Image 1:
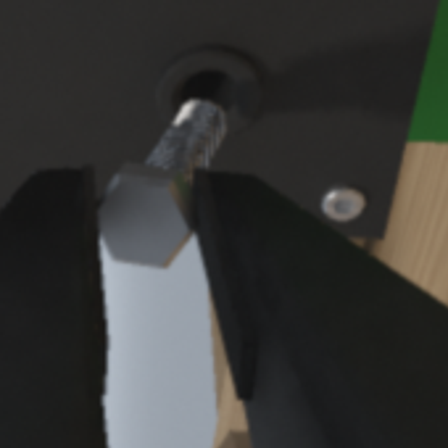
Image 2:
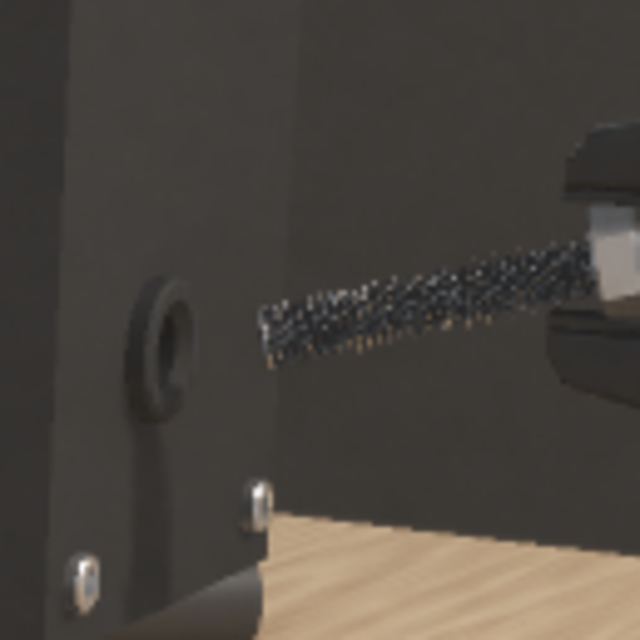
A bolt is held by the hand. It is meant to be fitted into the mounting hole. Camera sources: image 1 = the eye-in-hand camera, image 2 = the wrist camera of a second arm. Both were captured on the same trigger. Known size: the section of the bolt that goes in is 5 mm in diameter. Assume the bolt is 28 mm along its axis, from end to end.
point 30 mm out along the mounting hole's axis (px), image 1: (233, 286)

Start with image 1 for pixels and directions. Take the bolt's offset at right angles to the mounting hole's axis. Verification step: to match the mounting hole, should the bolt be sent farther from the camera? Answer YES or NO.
YES

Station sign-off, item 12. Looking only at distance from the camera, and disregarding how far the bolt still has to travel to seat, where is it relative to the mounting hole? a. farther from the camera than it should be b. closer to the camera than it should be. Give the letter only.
b
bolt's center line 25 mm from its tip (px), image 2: (598, 265)
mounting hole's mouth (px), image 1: (210, 99)
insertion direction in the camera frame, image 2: [-0.88, -0.15, 0.45]

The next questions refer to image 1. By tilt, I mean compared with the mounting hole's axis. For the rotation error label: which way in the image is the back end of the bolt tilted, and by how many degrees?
Left, 12°
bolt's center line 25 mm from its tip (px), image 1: (149, 210)
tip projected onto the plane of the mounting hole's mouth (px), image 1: (198, 87)
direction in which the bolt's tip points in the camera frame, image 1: [0.37, -0.33, 0.87]
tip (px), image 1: (202, 122)
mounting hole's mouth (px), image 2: (175, 351)
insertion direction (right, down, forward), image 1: [0.11, -0.59, 0.80]
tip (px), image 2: (264, 338)
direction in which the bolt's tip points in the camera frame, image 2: [-0.95, 0.17, 0.28]
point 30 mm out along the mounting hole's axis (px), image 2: (562, 380)
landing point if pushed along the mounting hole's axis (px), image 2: (182, 332)

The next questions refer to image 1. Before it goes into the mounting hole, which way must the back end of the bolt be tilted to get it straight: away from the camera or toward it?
The back end must be tilted 18° away from the camera.

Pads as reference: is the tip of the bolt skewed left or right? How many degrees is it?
right, 17°
